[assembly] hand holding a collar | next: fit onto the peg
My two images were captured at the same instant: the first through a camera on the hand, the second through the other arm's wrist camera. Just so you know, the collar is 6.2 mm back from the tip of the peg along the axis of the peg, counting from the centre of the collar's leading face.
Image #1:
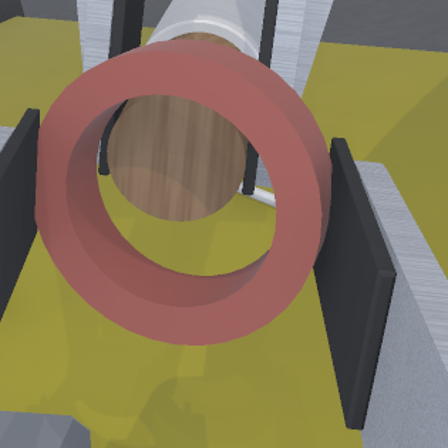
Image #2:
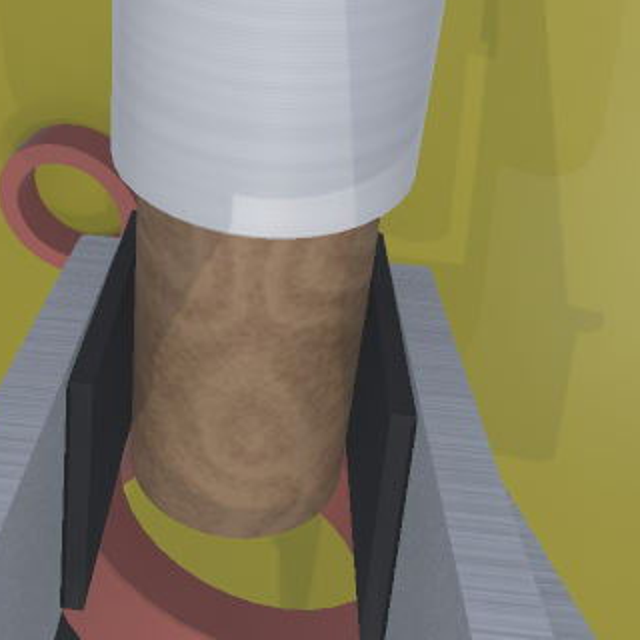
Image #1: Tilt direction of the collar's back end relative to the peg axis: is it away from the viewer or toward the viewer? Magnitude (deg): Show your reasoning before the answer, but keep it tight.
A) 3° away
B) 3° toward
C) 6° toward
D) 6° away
Leading end at [190, 179]
10 mm back along its center line: [170, 198]
If it were straight, that would be at [182, 206]
The difference has a component of 2.8 px toward the viewer
At about 5.52 px/mm, that's 2.8 / 5.52 = 0.5 mm
Its back end leans asin(0.5 / 10) = 3° that way, so its leading end points away from the viewer
Answer: B
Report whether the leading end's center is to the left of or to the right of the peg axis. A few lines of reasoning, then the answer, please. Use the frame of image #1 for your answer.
Leading end at [190, 179], peg at [175, 159]
Gap along the axis ≈ 6.2 mm
Pushed straight on, it lands at [194, 165]
Its miss has a component of 19.6 px to the right
Scale that way ≈ 5.59 px/mm
Offset = 19.6 / 5.59 = 3.5 mm
Answer: right
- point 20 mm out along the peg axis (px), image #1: [158, 211]
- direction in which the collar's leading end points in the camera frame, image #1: [0.37, -0.22, 0.90]
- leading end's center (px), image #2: [261, 490]
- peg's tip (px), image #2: [236, 454]
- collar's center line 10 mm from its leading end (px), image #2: [238, 548]
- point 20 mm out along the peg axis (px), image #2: [225, 567]
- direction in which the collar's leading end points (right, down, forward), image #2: [0.27, -0.86, -0.43]
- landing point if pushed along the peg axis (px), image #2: [264, 454]
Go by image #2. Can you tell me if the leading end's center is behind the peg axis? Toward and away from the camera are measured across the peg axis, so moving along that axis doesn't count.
yes
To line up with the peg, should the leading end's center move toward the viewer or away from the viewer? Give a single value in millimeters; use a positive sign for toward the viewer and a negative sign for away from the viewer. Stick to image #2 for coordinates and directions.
0.7
